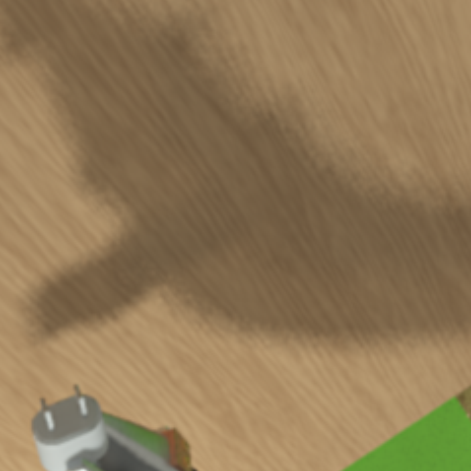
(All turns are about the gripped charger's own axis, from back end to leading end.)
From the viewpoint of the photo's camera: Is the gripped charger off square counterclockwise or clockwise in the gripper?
counterclockwise
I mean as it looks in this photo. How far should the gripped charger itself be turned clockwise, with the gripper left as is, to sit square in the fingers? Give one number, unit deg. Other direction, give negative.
16.3
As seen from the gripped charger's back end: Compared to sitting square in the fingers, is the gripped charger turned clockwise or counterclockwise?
clockwise
